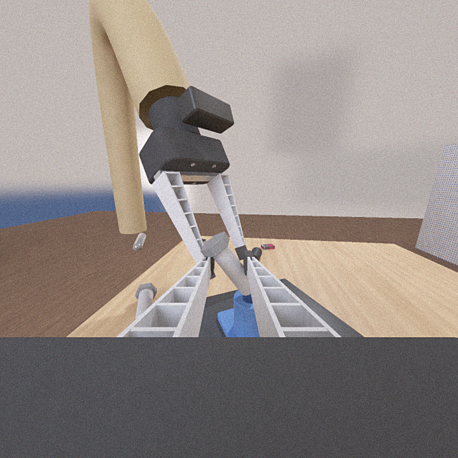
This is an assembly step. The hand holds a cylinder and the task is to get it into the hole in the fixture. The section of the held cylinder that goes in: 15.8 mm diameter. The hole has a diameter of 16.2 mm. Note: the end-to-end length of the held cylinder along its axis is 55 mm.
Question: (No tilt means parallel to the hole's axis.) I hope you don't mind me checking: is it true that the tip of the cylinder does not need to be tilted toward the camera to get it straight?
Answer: No

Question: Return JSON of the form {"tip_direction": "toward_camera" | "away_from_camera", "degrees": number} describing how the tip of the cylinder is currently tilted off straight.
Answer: {"tip_direction": "away_from_camera", "degrees": 8}

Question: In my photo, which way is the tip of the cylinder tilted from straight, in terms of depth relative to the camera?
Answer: Away from the camera

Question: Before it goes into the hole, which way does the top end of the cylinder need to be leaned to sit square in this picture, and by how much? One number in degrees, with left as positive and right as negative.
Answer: -34°

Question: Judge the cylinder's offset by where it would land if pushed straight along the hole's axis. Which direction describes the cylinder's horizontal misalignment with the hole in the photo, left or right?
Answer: Left

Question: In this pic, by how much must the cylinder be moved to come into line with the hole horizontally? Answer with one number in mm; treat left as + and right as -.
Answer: -1.5 mm
